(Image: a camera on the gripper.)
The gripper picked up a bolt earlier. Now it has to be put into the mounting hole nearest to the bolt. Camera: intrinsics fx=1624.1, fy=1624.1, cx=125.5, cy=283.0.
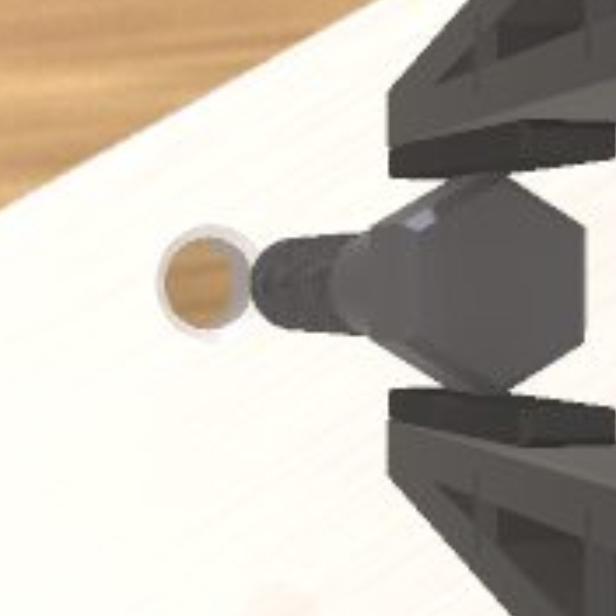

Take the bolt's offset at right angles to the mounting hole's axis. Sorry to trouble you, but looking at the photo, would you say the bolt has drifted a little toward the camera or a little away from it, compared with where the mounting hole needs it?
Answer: away

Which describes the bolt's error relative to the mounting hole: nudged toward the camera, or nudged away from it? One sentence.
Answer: It's nudged away from the camera.

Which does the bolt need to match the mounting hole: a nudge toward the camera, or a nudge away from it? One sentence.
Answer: It needs a nudge toward the camera.
